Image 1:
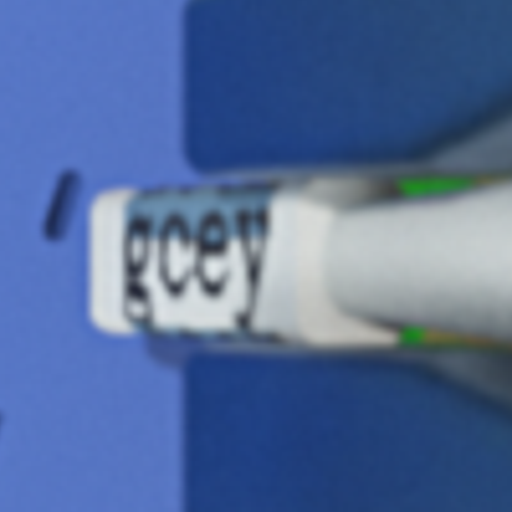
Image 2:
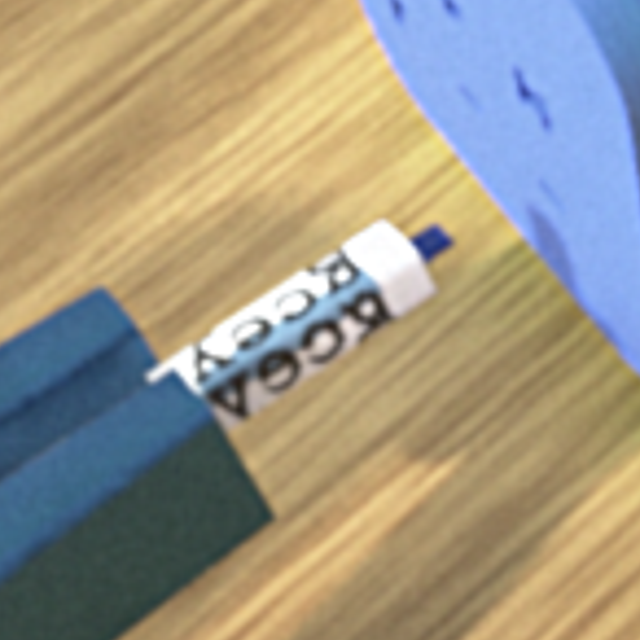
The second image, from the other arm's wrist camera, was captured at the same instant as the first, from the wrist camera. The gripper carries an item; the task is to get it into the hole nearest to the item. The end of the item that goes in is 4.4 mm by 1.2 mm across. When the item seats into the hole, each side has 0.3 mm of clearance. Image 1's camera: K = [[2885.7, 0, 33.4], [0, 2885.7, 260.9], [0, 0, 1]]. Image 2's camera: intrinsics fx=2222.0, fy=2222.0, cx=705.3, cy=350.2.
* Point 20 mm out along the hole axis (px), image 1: [177, 219]

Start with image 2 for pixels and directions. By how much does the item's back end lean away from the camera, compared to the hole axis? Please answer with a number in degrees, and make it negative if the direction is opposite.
-2

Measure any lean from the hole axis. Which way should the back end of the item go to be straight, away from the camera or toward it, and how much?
Away from the camera, 2 degrees.

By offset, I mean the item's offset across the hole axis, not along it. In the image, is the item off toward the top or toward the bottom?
Top

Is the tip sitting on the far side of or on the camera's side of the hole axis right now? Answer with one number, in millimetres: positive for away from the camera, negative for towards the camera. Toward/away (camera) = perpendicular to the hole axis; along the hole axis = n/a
+1.9

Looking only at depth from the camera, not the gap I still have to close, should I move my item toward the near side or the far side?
Toward the near side.
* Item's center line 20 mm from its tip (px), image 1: [247, 261]
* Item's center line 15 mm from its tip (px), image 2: [324, 313]
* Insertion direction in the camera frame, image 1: [-0.33, -0.06, 0.94]
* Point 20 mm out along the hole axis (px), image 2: [388, 294]

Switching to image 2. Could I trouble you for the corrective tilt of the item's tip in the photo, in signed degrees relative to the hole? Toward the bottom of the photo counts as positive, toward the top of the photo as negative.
+3°

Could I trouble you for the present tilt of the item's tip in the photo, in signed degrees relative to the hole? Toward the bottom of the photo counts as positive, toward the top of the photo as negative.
-3°
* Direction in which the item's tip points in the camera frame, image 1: [-0.35, 0.00, 0.94]

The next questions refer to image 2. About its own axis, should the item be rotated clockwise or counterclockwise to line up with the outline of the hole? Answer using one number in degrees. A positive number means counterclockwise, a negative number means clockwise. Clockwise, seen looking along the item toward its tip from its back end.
-18

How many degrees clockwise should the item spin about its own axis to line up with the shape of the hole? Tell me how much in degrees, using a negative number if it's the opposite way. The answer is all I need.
+18
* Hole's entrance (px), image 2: [552, 196]
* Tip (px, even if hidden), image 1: [112, 261]
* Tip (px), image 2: [444, 233]
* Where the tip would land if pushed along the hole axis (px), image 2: [537, 179]
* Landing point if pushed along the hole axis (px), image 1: [50, 251]
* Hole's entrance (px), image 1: [63, 205]
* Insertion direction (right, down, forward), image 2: [0.82, -0.51, 0.26]
